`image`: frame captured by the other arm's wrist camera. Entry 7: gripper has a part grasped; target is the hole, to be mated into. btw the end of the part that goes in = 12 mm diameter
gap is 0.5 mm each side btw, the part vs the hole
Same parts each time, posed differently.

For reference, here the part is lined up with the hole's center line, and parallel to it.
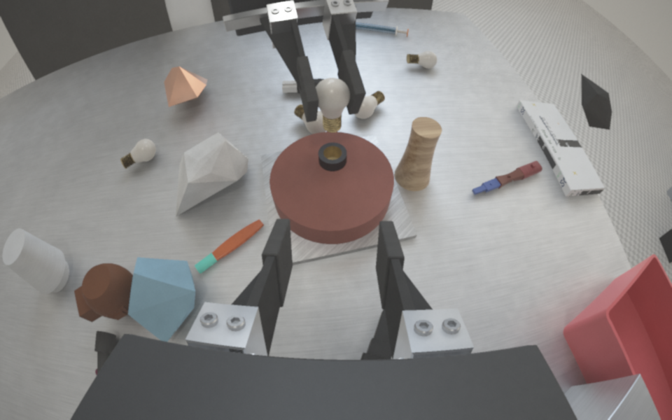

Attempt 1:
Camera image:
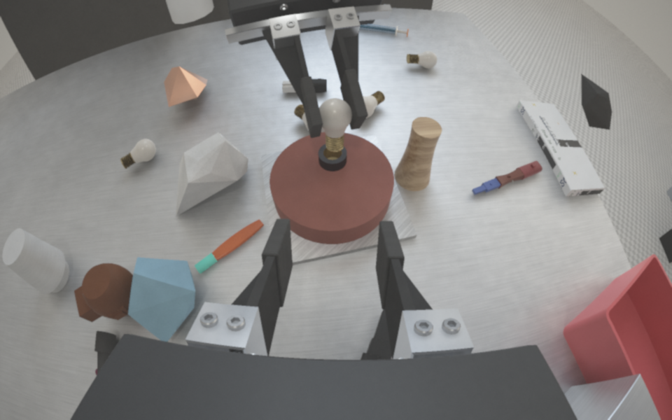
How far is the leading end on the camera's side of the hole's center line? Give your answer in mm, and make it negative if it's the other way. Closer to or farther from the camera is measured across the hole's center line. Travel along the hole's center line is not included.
4.3
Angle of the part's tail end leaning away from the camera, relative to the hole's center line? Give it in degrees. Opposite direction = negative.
7
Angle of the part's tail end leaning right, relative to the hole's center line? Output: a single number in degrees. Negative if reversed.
0
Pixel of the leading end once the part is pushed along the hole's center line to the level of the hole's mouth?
(334, 157)
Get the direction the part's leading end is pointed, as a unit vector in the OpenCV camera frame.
[0.00, 0.63, 0.78]

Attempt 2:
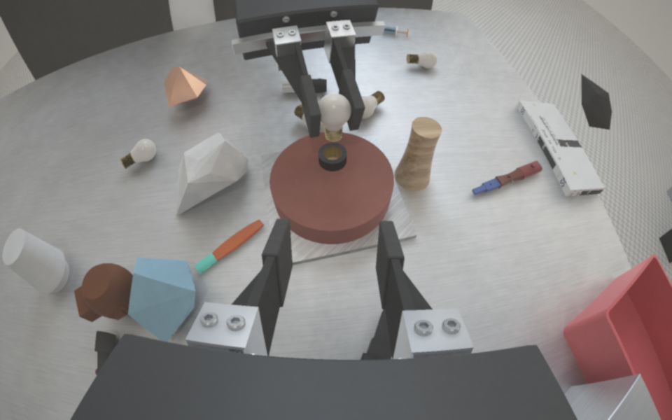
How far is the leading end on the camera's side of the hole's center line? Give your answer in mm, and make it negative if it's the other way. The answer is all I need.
-4.2
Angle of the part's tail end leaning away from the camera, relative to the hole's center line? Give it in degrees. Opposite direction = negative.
-7
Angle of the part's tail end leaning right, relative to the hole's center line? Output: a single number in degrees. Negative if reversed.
1
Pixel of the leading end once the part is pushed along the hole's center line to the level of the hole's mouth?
(333, 148)
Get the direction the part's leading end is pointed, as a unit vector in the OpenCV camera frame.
[-0.03, 0.43, 0.90]
